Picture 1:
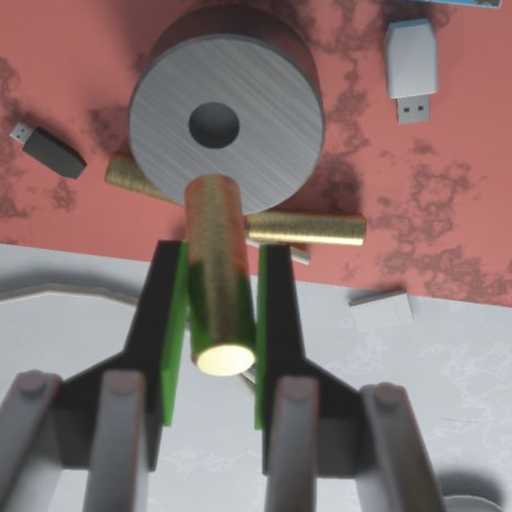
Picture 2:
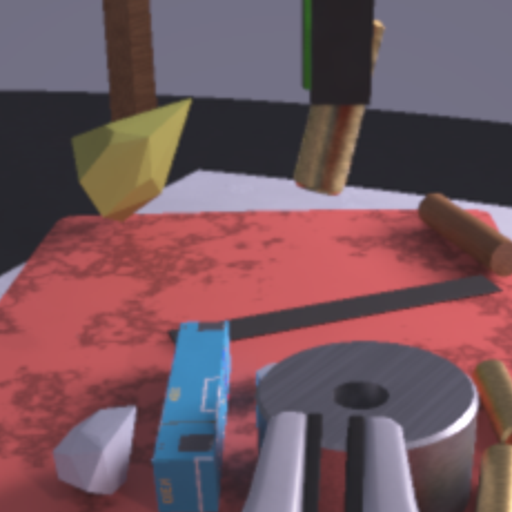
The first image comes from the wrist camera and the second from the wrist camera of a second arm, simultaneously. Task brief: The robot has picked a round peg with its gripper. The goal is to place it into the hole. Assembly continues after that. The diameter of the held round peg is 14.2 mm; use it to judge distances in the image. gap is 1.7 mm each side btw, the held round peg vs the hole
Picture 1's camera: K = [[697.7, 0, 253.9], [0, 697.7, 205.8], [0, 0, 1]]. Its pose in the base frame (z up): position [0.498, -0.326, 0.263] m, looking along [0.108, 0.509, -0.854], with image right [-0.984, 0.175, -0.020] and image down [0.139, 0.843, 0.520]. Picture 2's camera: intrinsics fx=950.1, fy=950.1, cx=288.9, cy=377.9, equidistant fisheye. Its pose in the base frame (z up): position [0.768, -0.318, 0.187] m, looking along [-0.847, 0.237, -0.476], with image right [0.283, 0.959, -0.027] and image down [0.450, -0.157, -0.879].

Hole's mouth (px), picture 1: x=214, y=126
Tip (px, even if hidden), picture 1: x=211, y=189
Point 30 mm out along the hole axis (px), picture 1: x=207, y=167
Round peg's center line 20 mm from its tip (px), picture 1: x=216, y=250
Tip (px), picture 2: x=316, y=190
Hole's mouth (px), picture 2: x=360, y=395
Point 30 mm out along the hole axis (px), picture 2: x=361, y=304
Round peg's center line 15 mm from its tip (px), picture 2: x=329, y=138
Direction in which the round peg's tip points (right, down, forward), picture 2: [-0.23, 0.92, 0.33]
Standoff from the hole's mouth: 63.8 mm
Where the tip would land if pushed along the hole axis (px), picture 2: x=319, y=391
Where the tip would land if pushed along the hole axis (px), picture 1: x=225, y=93
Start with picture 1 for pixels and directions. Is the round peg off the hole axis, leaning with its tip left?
Yes
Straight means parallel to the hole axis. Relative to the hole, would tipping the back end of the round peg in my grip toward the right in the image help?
No
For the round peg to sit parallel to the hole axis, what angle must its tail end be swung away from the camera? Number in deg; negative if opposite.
-15
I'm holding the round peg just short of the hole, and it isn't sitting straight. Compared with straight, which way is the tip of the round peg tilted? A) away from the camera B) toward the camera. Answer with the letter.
B
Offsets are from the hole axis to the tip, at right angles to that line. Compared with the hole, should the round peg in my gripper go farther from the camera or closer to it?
It should go farther from the camera.
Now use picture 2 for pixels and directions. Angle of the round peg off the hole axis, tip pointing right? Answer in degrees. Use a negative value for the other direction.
-15
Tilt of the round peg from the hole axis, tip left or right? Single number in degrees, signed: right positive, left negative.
-15
